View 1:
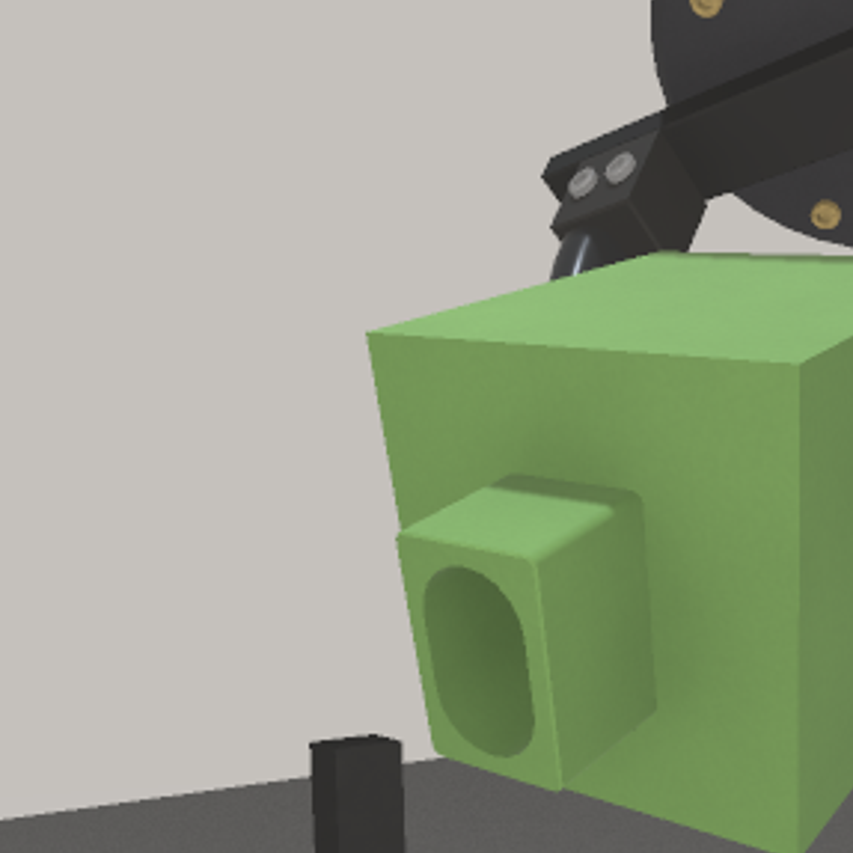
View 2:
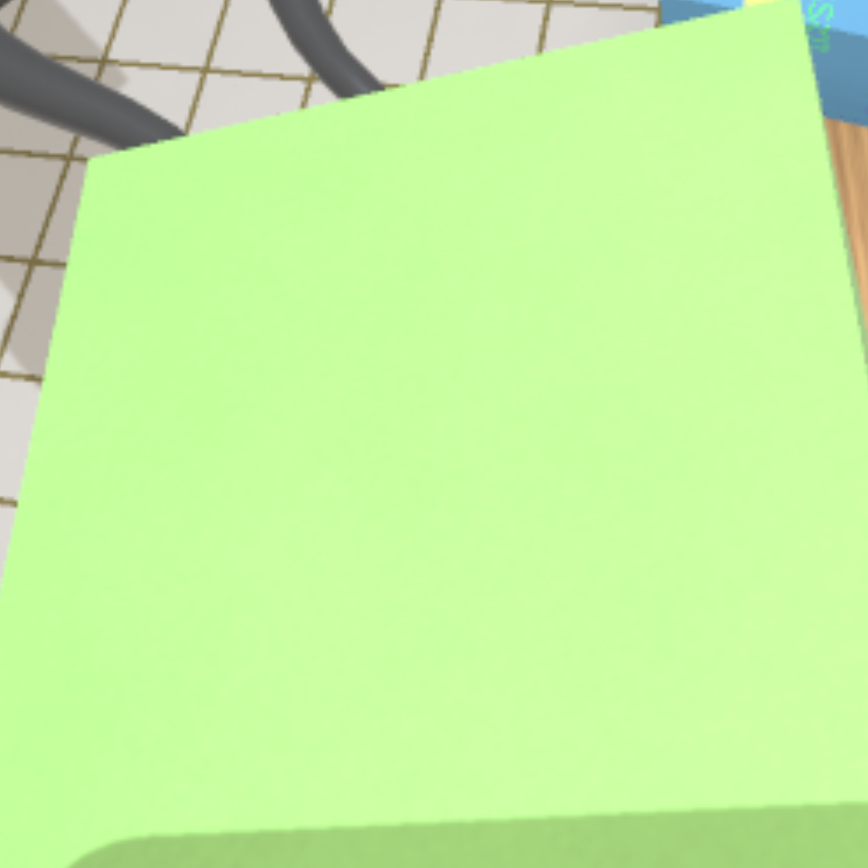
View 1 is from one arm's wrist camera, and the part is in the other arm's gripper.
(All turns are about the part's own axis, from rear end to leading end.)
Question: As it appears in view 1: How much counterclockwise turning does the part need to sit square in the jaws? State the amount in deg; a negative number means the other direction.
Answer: 15
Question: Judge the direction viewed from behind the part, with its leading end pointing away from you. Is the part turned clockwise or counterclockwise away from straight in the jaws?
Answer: Counterclockwise
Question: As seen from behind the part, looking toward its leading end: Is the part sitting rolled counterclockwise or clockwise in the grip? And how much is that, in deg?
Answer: Counterclockwise, 15°
